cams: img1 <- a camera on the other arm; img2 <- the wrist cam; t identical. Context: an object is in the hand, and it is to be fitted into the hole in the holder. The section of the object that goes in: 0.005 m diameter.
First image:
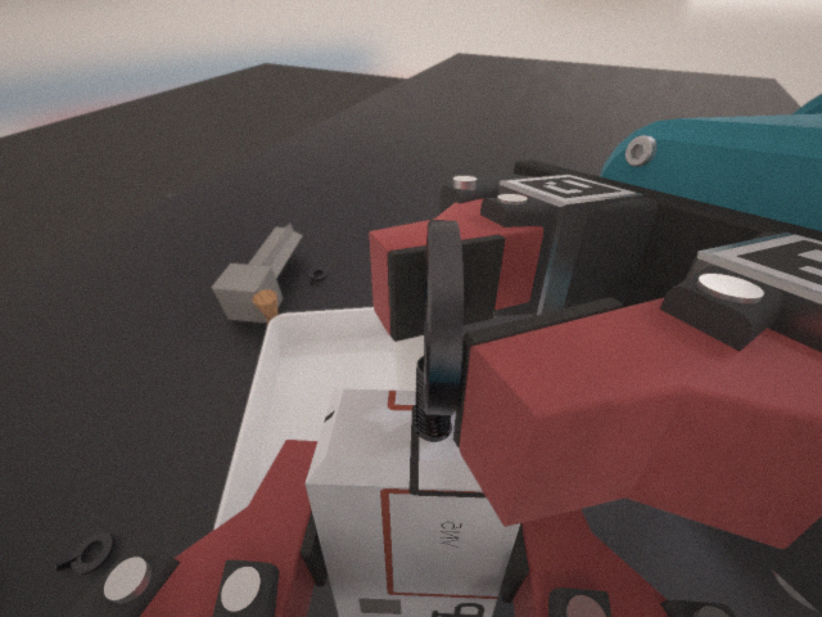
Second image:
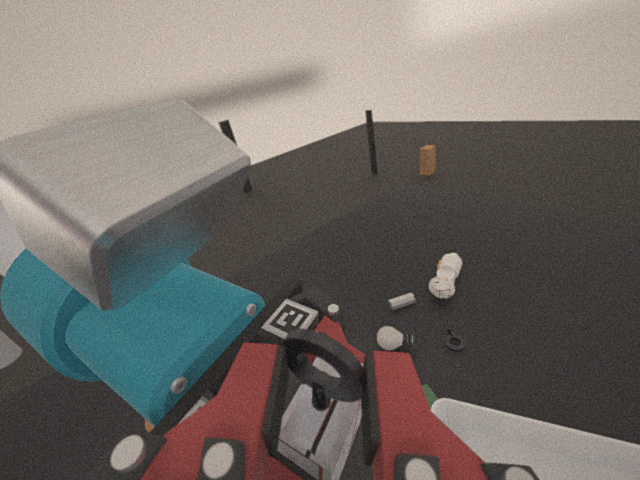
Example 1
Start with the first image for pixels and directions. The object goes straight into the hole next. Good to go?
Yes. It's lined up and straight, so slide it straight in.
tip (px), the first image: (432, 425)
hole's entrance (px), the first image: (433, 426)
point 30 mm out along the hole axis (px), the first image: (444, 213)
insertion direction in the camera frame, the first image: [0.00, 0.85, 0.52]
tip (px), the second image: (321, 400)
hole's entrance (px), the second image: (321, 400)
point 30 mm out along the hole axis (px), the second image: (322, 336)
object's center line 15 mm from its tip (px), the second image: (321, 372)
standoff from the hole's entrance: 0.2 mm
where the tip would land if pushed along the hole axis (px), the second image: (321, 400)
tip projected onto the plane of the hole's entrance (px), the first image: (432, 426)
